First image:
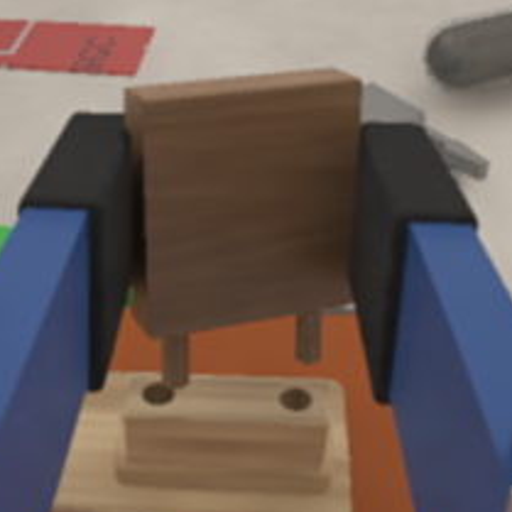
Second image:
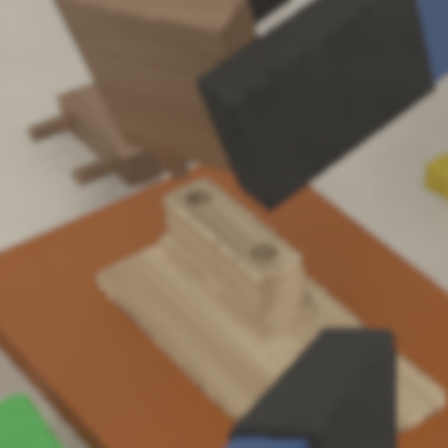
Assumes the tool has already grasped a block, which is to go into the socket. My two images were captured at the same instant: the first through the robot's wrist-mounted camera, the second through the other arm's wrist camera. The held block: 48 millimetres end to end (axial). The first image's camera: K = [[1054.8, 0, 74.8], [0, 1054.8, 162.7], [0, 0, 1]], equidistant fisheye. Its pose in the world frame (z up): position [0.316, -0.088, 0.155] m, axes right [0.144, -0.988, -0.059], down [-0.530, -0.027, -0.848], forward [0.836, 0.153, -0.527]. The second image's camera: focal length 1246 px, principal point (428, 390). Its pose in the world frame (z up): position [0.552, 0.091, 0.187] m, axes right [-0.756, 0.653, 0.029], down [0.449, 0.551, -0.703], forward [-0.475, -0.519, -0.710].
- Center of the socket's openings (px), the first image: (227, 396)
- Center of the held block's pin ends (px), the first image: (243, 372)
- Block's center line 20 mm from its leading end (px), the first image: (244, 259)
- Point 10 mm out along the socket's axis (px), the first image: (229, 353)
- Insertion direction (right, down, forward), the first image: [0.06, 0.85, 0.53]
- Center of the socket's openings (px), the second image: (230, 224)
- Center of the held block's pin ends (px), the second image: (226, 186)
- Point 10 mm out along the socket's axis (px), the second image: (226, 184)
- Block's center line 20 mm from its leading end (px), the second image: (196, 115)
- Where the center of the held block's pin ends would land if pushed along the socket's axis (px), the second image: (229, 215)
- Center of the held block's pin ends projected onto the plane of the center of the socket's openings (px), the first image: (241, 403)

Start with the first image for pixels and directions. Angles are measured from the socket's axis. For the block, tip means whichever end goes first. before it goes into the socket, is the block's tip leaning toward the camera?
yes

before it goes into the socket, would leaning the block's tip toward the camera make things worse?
yes

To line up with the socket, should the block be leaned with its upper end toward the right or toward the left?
Its upper end should be leaned toward the right.

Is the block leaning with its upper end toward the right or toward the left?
Its upper end is leaning toward the left.

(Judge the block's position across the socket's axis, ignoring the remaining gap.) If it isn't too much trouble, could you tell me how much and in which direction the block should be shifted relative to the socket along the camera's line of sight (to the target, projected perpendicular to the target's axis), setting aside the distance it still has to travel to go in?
1.5 mm away from the camera

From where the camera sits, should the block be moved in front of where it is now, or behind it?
behind

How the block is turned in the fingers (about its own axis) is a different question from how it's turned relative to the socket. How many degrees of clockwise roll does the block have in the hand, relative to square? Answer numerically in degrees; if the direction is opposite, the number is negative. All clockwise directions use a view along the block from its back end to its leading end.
-23

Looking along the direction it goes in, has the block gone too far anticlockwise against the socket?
Yes

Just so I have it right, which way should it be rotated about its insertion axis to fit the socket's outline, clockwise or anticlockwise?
Clockwise

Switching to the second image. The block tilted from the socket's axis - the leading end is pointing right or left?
Right
